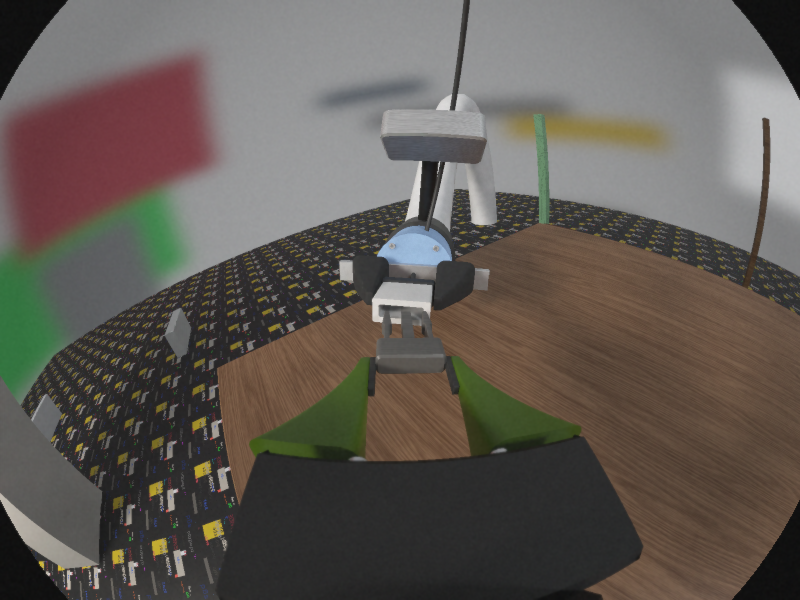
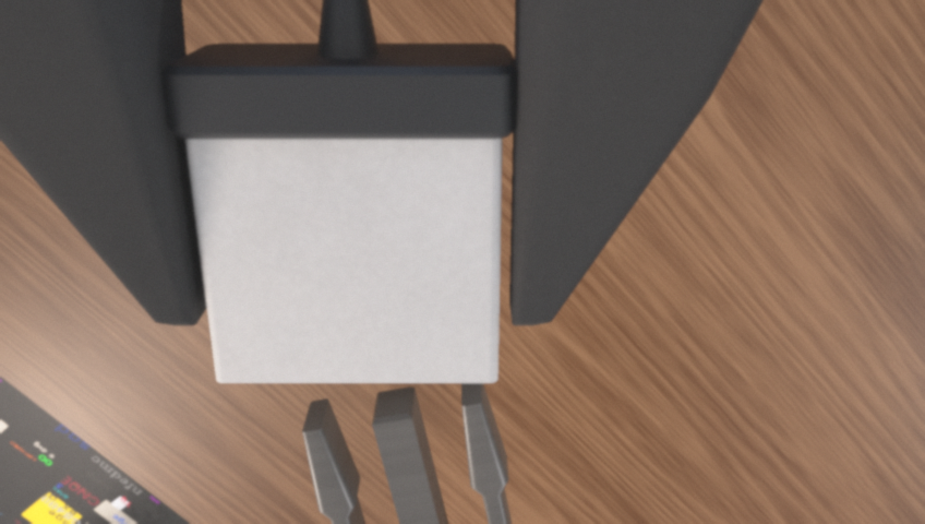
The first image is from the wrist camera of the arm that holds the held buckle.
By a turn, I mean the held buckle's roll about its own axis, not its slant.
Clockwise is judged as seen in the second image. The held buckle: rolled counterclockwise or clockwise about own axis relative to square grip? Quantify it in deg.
0 degrees
